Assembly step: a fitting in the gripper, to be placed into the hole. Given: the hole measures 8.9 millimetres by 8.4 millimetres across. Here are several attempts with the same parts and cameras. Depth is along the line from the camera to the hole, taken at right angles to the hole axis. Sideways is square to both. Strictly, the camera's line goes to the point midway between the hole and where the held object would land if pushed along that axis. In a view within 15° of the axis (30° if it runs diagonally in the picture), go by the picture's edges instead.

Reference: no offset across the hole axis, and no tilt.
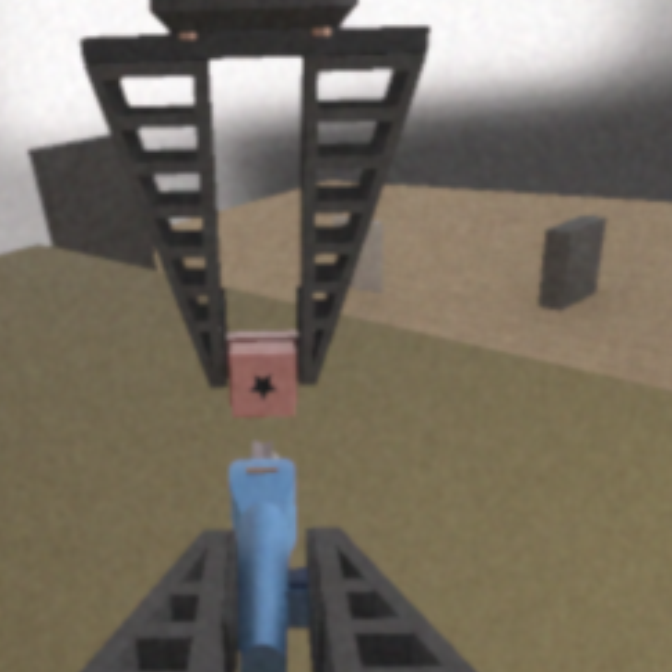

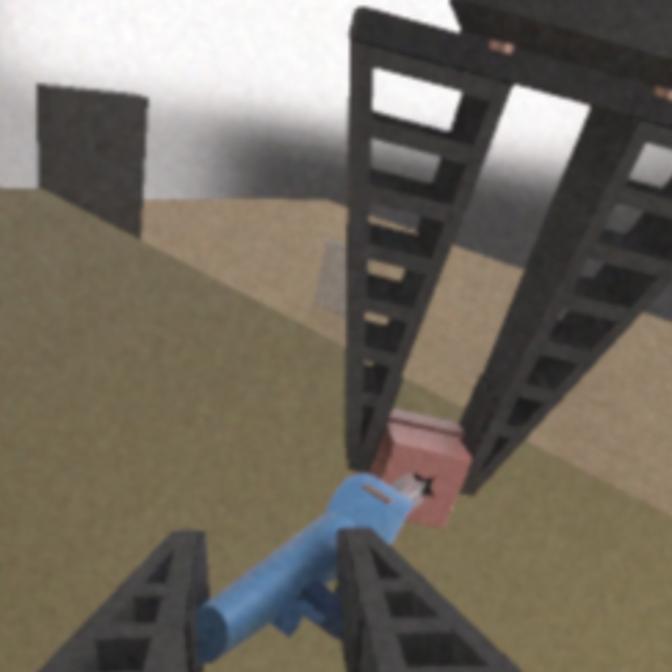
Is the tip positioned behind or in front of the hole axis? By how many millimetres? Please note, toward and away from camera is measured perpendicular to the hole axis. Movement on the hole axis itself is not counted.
In front, 5.3 mm

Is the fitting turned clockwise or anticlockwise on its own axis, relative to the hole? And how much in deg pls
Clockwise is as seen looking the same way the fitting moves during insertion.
Clockwise, 8°

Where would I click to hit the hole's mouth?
x=420, y=487

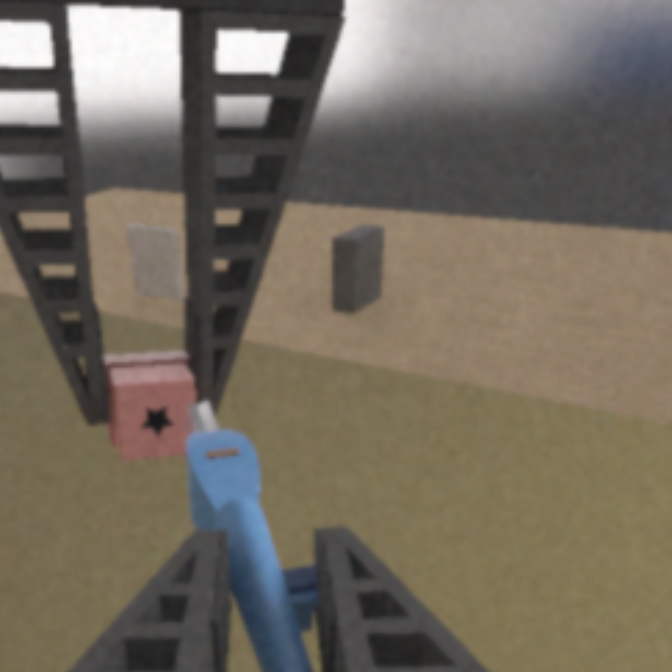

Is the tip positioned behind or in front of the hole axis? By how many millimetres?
In front, 2.6 mm

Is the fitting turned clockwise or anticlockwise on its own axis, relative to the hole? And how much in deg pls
Anticlockwise, 2°

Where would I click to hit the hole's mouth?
x=157, y=420

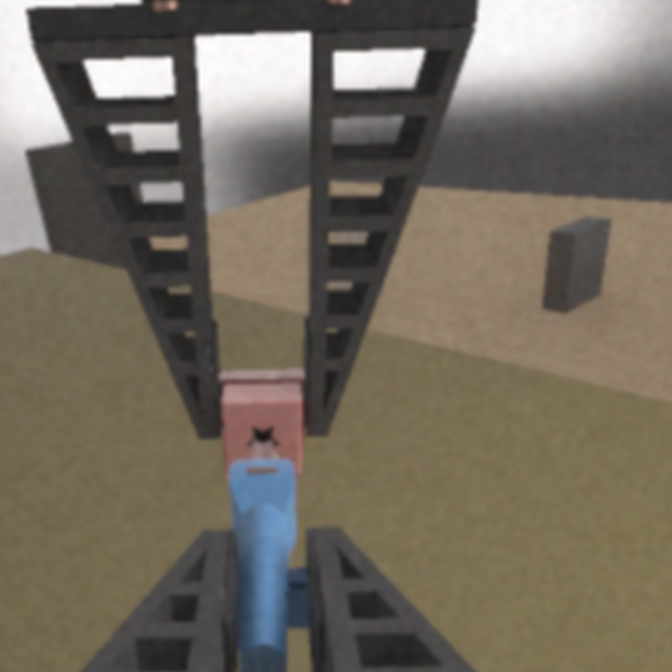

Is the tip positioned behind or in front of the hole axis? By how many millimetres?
In front, 0.1 mm

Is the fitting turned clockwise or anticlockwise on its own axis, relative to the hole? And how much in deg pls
0°

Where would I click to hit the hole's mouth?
x=263, y=440

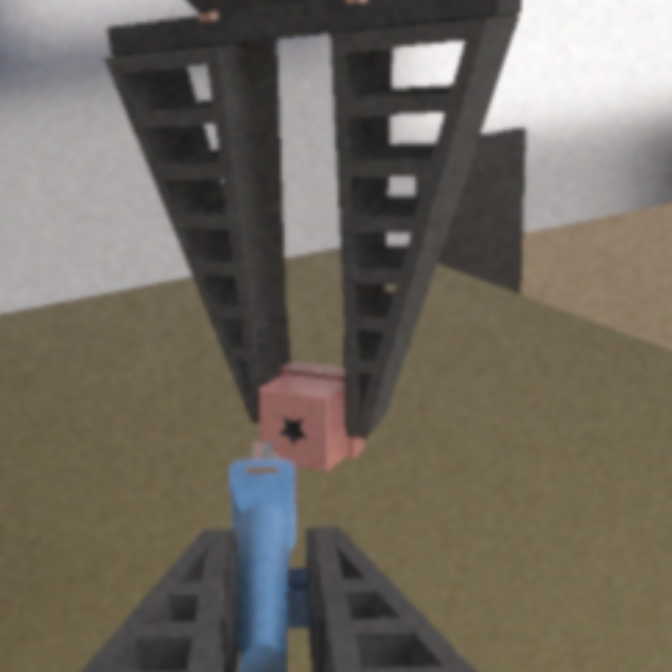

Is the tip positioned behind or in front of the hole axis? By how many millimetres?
0.0 mm

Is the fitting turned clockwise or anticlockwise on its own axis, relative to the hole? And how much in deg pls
0°

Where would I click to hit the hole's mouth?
x=292, y=430

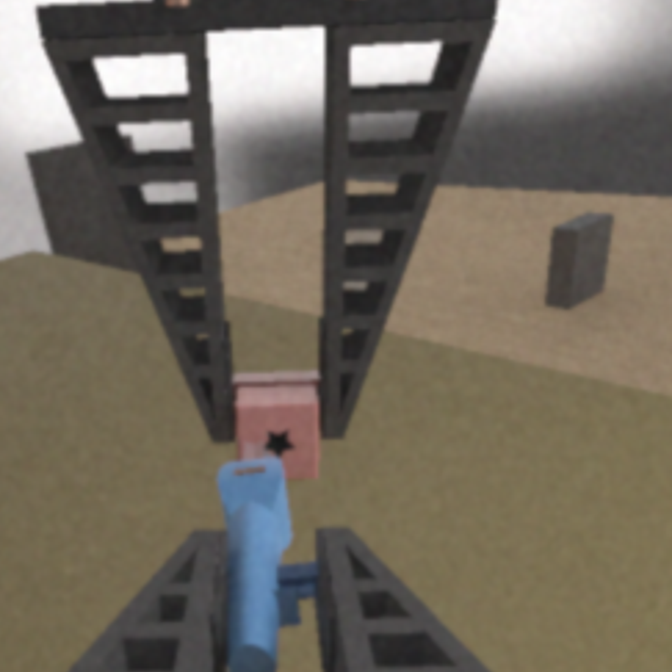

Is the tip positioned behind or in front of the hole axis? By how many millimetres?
Behind, 0.2 mm

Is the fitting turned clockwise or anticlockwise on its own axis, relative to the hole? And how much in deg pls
Anticlockwise, 6°

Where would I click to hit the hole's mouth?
x=278, y=443

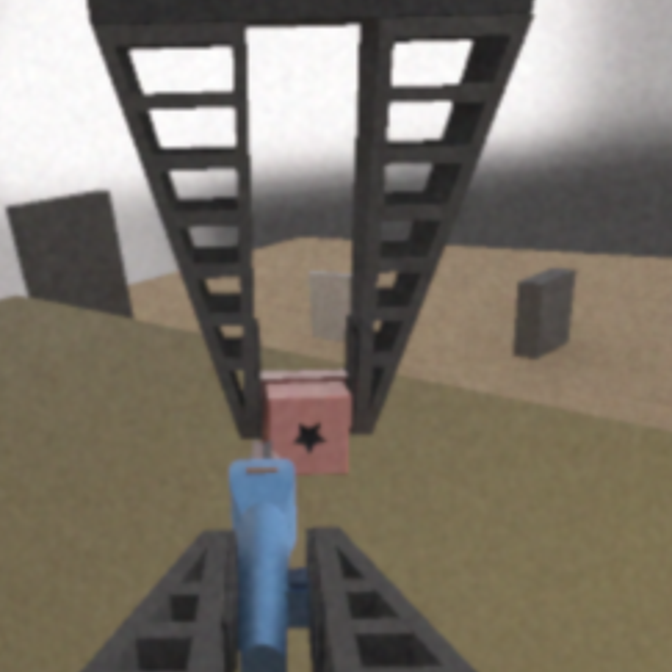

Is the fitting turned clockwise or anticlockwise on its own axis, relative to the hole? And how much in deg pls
0°

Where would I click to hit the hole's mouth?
x=309, y=437

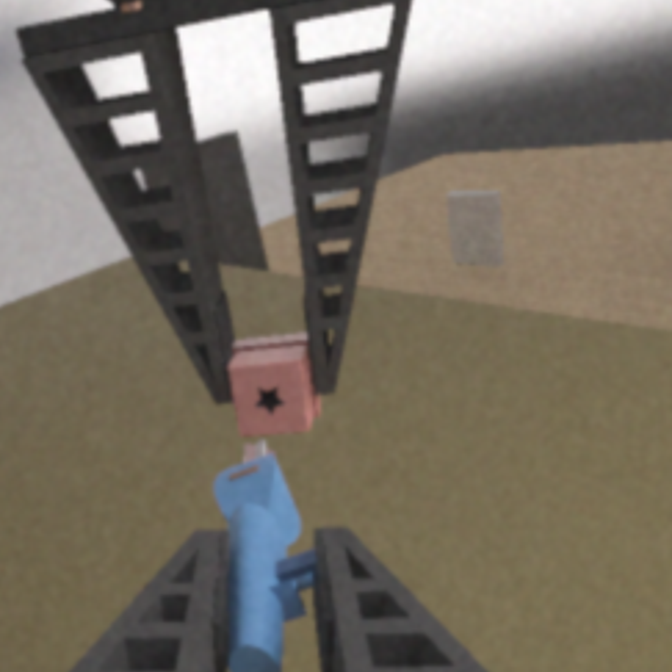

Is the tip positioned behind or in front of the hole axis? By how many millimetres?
Behind, 4.3 mm

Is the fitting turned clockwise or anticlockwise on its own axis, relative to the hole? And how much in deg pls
Anticlockwise, 13°

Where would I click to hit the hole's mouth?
x=269, y=400
